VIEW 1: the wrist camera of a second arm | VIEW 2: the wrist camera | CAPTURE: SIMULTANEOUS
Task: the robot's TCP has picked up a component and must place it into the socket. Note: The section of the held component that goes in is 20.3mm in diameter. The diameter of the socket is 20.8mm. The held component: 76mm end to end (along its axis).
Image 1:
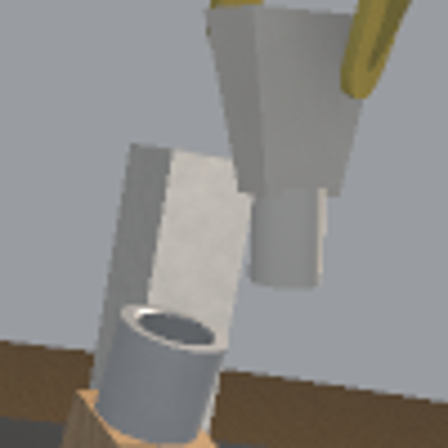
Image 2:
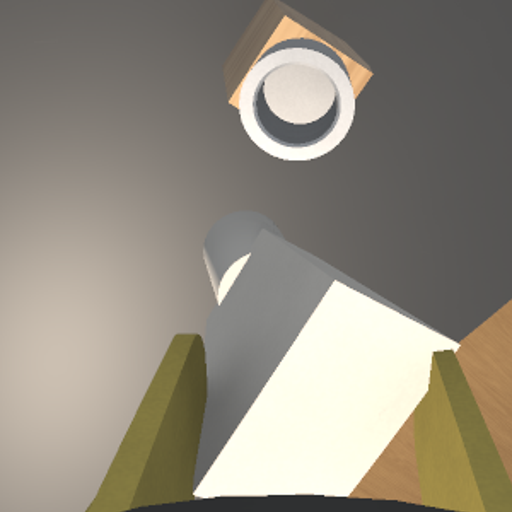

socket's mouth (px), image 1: (174,327)
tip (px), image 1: (284,282)
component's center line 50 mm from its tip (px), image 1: (291,104)
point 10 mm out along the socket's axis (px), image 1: (185,292)
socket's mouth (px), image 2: (296,105)
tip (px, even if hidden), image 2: (242,247)
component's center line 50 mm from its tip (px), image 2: (288,344)
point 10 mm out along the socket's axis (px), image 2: (295,113)
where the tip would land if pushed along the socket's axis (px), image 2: (248,227)
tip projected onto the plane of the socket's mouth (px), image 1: (269,327)
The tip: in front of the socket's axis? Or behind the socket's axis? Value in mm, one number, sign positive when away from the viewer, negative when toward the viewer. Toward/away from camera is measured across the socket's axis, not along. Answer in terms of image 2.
35.7
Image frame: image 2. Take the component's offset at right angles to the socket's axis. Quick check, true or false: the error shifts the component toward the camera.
False
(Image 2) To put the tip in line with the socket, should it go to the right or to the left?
right
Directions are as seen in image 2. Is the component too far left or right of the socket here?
left
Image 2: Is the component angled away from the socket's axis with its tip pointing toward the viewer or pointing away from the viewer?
away
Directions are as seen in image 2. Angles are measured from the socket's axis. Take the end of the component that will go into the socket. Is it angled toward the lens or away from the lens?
Away from the lens
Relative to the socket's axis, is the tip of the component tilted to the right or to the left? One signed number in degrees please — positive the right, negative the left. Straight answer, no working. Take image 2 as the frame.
-15.0
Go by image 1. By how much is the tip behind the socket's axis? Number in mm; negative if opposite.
26.1
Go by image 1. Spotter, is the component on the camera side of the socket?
No
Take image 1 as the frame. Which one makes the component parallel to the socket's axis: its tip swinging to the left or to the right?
left
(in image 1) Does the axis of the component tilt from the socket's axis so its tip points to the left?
no
